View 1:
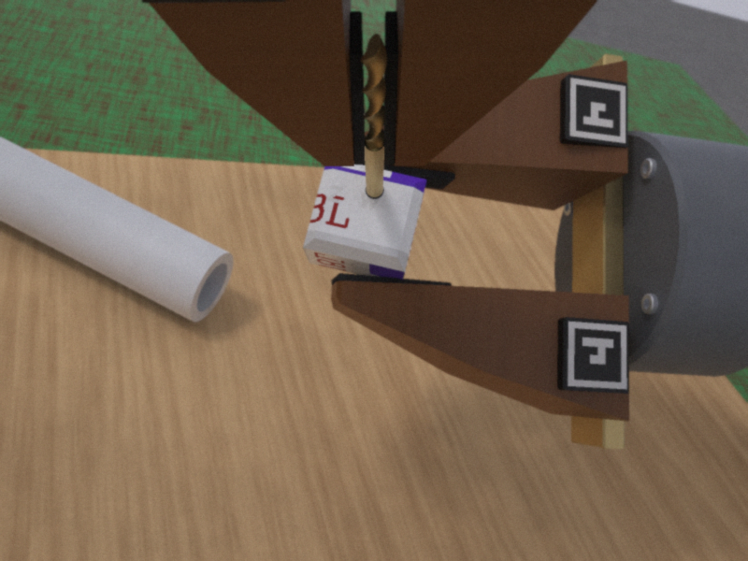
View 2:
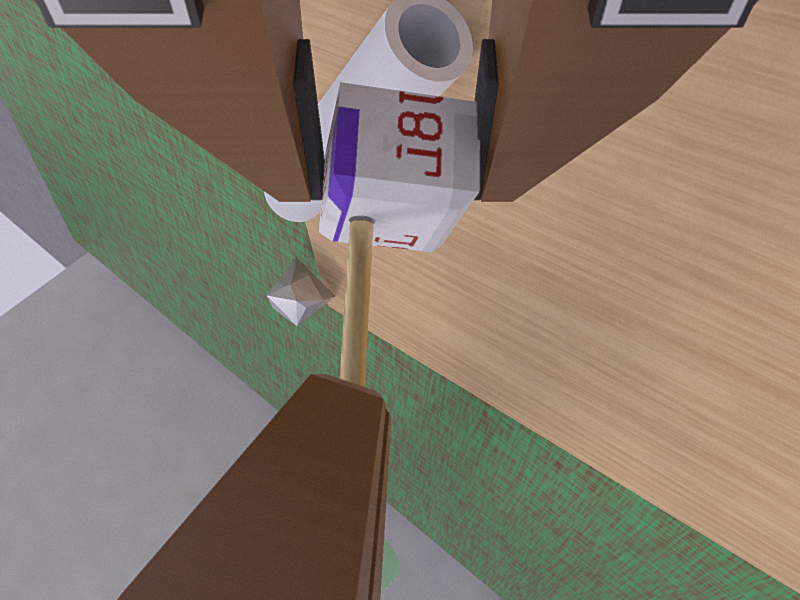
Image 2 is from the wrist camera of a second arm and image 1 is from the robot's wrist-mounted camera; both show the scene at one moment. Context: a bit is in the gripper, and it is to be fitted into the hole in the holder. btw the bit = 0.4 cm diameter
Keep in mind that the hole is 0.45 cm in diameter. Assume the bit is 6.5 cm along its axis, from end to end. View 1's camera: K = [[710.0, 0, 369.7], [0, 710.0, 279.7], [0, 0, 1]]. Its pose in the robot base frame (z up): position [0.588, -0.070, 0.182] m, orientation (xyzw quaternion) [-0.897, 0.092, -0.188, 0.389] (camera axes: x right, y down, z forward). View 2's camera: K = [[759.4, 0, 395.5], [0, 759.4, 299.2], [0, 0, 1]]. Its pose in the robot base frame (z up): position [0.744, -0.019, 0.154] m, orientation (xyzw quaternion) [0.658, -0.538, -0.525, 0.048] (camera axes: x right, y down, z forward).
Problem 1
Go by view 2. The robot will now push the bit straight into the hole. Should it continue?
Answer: Yes. It's lined up and straight, so guide it straight in.
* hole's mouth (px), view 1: (374, 190)
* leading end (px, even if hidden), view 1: (374, 189)
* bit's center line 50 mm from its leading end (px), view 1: (373, 93)
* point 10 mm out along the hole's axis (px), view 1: (374, 175)
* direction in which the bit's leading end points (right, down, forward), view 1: [0.01, 0.20, 0.98]
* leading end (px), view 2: (361, 222)
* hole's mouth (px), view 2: (361, 220)
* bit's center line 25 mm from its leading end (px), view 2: (352, 368)
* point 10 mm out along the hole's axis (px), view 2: (358, 276)
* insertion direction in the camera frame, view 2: [0.04, -0.96, 0.29]
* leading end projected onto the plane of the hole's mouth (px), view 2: (361, 220)
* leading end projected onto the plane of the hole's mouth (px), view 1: (374, 190)
